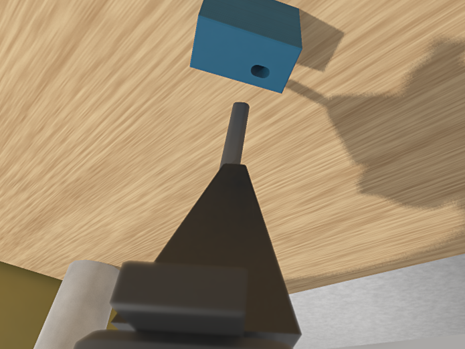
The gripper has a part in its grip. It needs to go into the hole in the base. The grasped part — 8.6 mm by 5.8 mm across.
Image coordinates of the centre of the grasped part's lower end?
(241,106)
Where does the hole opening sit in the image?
(260,71)
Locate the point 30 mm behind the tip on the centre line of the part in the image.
(233,149)
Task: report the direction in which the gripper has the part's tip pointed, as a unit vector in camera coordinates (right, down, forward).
[0.09, -0.77, 0.63]
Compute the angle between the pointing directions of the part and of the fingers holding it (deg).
2.6°
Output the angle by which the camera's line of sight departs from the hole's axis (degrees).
33.2°
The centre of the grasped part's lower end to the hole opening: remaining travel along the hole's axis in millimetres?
0 mm
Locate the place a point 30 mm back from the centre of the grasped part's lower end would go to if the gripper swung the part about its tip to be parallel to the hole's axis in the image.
(236,149)
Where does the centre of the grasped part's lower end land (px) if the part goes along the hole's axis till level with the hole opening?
(241,106)
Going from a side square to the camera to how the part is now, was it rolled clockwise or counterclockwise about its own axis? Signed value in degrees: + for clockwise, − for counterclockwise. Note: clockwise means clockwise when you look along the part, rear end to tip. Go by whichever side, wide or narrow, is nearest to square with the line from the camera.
-7.9
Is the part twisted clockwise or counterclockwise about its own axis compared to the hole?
counterclockwise
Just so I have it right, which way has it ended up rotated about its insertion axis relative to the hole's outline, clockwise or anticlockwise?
Anticlockwise
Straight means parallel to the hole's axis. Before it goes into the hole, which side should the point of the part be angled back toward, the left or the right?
It should be angled back toward the left.
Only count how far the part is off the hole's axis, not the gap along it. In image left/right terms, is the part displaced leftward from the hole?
Yes
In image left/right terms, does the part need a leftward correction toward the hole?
No
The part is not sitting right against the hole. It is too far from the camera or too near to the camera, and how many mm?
Too far from the camera, by 21 mm.
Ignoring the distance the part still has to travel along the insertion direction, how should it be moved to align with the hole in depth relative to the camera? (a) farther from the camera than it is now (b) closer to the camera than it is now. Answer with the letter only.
b
